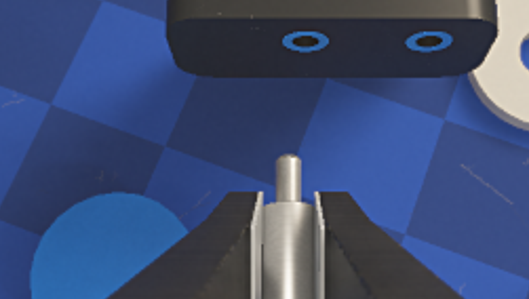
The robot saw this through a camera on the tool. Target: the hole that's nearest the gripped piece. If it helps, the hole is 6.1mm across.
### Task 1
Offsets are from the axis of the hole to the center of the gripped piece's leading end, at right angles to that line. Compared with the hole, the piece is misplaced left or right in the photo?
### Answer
Left

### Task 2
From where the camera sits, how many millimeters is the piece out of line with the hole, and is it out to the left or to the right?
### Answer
4 mm, to the left
